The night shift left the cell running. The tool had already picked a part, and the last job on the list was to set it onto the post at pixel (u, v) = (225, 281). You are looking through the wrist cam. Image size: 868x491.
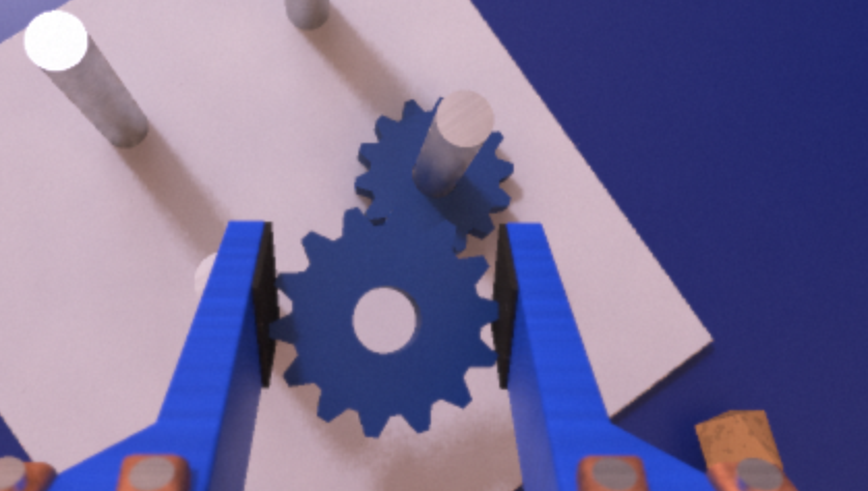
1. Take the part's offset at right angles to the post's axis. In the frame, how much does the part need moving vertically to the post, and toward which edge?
6.8 mm, toward the top edge
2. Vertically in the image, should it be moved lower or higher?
Higher
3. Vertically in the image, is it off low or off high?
Low
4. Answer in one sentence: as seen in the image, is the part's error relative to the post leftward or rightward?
Its error is rightward.
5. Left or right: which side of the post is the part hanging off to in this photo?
right
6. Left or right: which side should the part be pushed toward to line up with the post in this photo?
left
